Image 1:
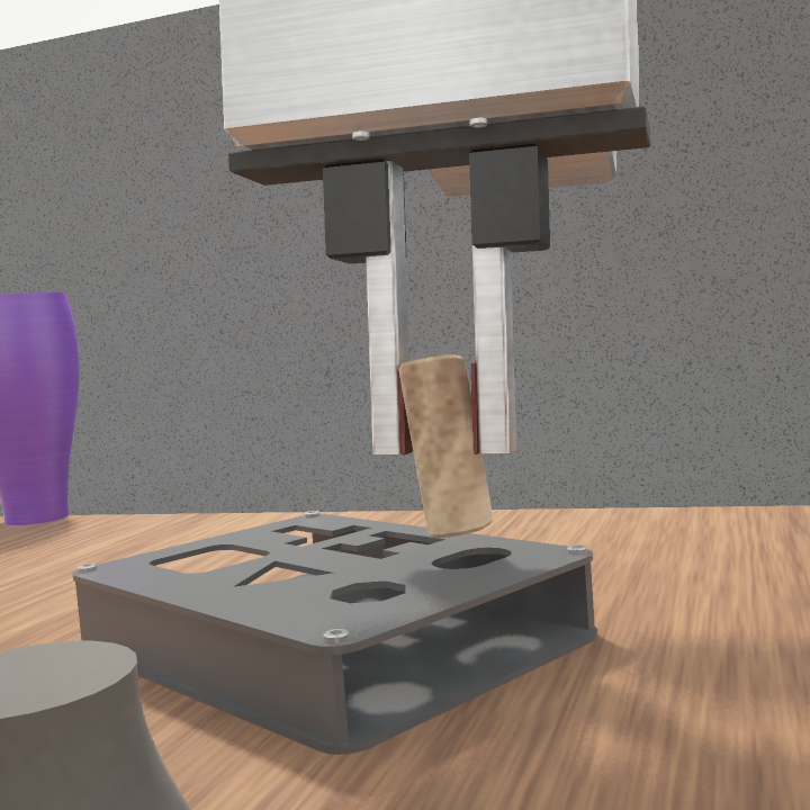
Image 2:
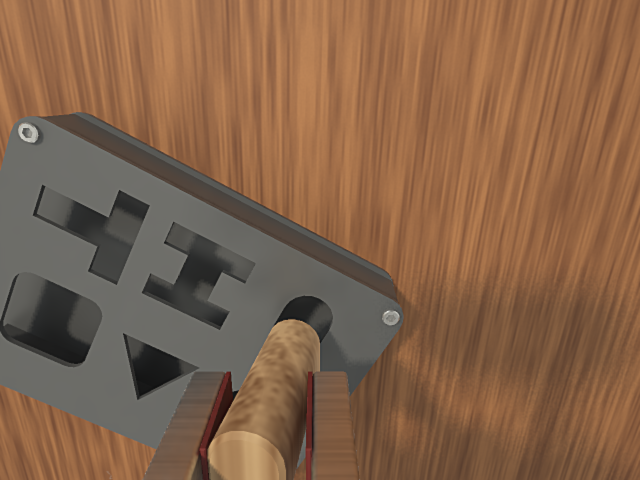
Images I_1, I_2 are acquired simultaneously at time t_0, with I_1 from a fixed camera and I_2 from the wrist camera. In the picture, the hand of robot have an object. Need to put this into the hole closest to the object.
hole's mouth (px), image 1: (471, 557)
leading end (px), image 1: (461, 530)
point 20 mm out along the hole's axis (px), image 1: (467, 491)
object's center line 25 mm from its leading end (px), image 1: (446, 446)
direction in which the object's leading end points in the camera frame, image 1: [0.18, 0.98, -0.03]
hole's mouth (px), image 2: (300, 328)
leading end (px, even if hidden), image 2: (294, 354)
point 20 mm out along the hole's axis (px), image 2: (296, 365)
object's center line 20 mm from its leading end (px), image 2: (280, 393)
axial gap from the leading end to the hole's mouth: 9.2 mm
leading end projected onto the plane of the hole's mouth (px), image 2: (296, 338)
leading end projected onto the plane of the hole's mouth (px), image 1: (464, 561)

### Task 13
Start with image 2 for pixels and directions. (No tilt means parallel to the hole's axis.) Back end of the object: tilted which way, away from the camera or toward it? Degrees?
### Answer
Toward the camera, 3°

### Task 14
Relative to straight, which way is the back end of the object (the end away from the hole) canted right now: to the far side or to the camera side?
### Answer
Camera side

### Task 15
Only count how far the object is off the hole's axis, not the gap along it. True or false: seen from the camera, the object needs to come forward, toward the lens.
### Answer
True

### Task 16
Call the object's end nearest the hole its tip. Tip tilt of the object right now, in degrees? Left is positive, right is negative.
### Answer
-8°

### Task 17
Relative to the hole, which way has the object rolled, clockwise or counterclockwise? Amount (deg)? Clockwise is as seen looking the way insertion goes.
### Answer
counterclockwise, 29 deg

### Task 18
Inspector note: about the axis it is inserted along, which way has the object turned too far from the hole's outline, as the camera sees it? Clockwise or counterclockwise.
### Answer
counterclockwise

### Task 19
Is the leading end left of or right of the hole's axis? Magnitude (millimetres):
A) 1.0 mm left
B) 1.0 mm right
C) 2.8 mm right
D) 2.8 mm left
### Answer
A

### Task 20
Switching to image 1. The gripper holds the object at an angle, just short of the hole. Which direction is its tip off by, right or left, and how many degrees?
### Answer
Right, 6 degrees

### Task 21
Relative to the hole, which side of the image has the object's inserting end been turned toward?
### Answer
Right

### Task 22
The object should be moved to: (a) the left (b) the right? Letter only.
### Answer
b

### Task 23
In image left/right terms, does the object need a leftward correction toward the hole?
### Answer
No
